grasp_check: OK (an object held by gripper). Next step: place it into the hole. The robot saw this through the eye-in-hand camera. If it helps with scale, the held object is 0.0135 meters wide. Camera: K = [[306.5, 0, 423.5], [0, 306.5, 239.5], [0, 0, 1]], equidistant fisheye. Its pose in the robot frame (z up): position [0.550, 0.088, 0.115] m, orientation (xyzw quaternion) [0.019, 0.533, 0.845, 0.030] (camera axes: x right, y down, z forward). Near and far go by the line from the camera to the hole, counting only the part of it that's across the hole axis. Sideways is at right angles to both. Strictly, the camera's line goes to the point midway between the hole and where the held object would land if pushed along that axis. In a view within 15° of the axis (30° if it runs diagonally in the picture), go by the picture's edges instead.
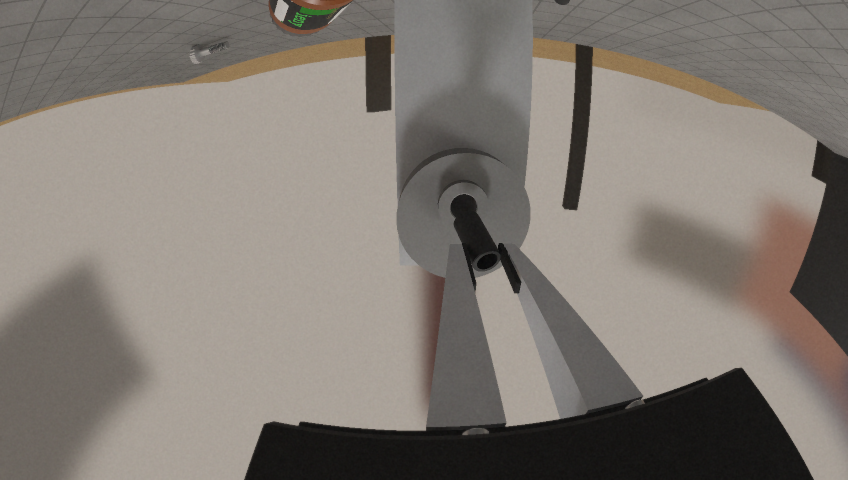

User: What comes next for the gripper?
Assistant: Swing the object's back end 6° left and 22° closer to the camera, pivoting on its tip. Move the object 1 mm right and 3 mm closer to the camera. Then push it straight in.

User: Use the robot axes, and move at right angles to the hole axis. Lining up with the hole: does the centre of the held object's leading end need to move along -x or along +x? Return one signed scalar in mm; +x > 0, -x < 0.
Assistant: 0

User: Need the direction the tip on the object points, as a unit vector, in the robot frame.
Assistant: [0.30, 0.90, -0.30]

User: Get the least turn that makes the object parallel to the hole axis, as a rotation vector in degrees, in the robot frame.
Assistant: [18, -1, 14]
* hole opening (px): [463, 207]
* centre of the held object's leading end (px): [466, 221]
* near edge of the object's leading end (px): [463, 211]
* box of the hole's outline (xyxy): [450, 194, 477, 219]
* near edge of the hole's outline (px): [459, 195]
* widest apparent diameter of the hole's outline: 27 px
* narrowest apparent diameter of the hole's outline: 25 px
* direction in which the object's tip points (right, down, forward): [-0.23, -0.67, 0.70]
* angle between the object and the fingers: 22°
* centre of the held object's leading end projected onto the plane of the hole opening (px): [463, 213]
